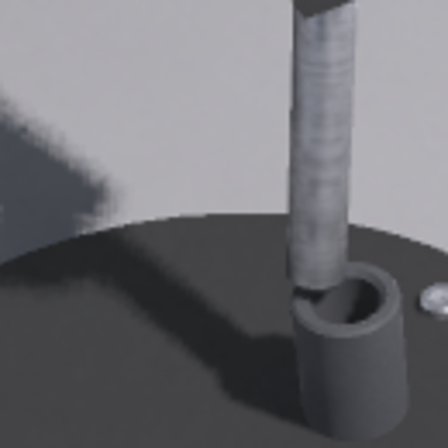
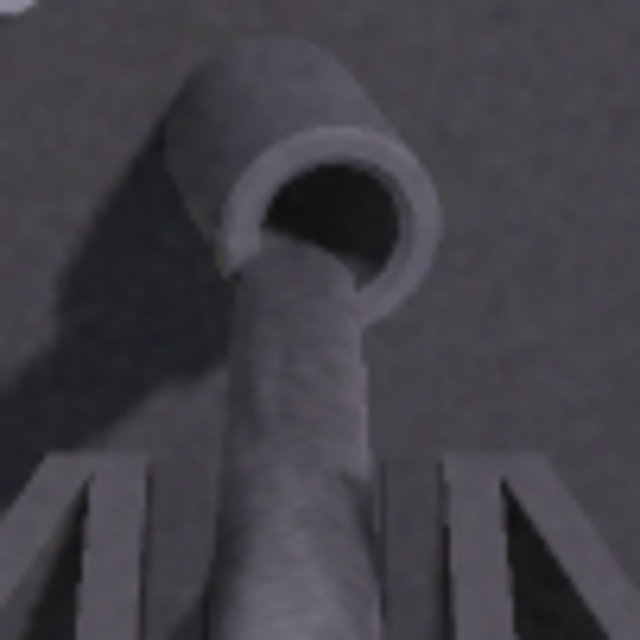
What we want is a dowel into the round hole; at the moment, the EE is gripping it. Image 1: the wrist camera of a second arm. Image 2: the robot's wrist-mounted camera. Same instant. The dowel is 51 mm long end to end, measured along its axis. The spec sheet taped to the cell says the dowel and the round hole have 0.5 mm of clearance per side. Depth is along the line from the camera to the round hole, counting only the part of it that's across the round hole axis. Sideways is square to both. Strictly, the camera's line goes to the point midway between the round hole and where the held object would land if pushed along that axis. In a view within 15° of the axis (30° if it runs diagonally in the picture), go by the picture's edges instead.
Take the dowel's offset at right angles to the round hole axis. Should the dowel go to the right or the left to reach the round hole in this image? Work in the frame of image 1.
The right

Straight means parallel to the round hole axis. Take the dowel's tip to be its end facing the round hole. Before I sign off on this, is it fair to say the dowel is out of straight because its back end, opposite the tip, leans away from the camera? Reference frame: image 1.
Yes

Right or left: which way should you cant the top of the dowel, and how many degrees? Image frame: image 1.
Left, 7 degrees

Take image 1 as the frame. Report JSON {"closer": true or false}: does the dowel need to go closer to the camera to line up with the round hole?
{"closer": true}

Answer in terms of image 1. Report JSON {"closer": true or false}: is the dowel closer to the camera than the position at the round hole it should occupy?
{"closer": false}

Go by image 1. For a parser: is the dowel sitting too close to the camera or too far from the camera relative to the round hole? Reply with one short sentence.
It is too far from the camera.
